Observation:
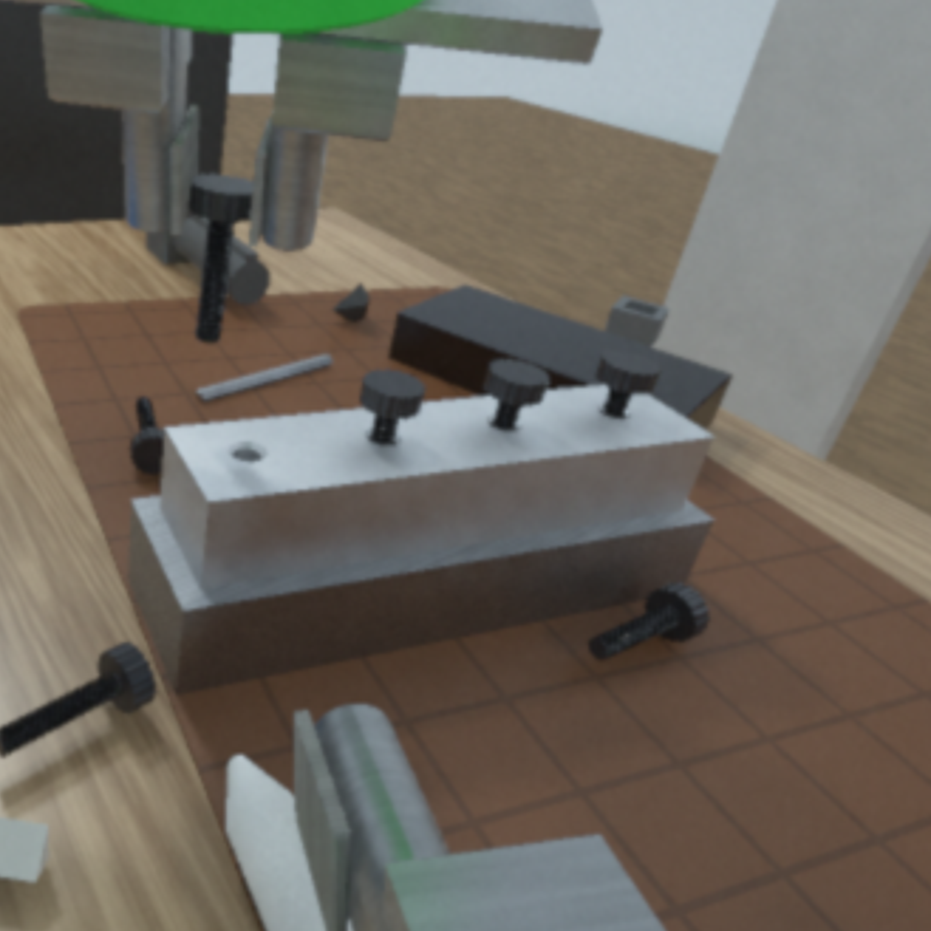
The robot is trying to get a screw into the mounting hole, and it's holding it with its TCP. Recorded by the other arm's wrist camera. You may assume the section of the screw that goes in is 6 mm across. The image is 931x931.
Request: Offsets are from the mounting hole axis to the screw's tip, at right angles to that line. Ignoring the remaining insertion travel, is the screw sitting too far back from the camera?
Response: Yes.
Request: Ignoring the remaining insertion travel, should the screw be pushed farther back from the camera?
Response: No.
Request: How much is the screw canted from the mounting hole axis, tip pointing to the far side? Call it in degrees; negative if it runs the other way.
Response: 0
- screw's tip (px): (207, 338)
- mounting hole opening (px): (247, 451)
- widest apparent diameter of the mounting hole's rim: 29 px
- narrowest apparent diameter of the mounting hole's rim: 15 px
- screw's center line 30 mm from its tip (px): (223, 203)
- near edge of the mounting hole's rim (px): (247, 459)
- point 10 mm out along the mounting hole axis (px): (252, 412)
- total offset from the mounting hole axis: 15 mm
